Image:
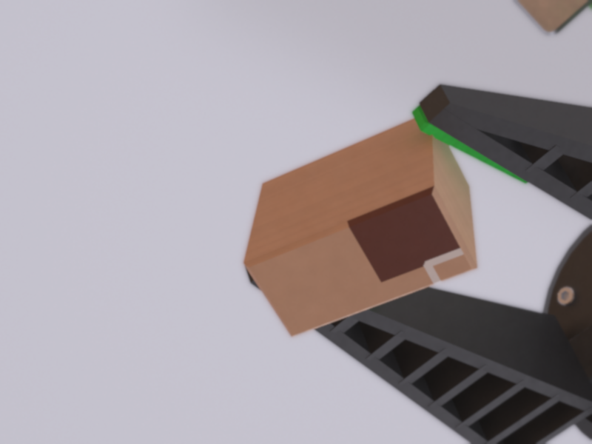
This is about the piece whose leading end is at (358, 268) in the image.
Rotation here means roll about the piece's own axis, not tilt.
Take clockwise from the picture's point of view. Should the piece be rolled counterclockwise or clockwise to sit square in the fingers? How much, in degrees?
counterclockwise, 20°

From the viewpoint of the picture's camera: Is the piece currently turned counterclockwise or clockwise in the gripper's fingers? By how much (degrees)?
clockwise, 20°

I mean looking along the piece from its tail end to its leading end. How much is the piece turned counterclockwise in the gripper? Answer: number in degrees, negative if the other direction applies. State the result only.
20
